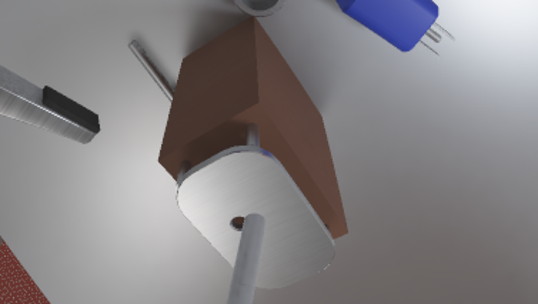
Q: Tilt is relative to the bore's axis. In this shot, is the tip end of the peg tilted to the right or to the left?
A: It's tilted to the right.

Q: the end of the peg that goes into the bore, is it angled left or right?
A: right

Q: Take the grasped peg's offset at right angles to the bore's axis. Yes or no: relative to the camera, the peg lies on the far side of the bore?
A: No

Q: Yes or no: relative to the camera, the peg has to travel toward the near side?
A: No

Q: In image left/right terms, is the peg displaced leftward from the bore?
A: No

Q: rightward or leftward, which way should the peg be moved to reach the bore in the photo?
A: leftward

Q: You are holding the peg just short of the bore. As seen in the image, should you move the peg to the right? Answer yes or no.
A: No
